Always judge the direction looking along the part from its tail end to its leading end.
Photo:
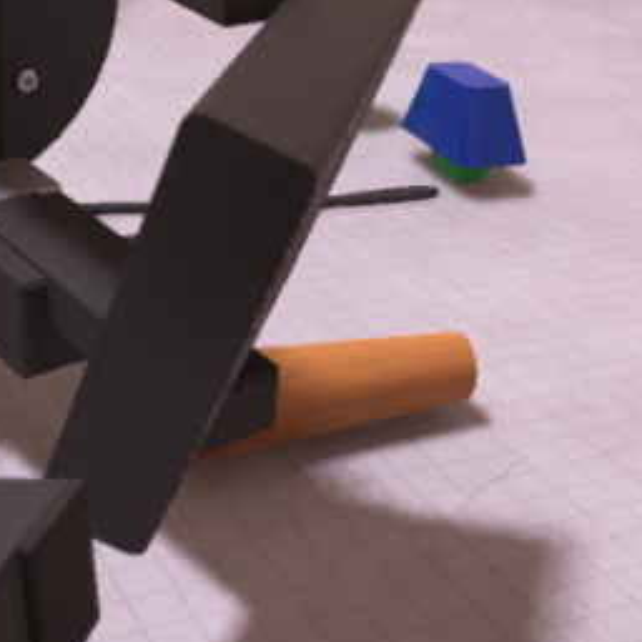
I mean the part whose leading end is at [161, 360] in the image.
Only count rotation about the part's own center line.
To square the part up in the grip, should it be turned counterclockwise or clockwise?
Clockwise
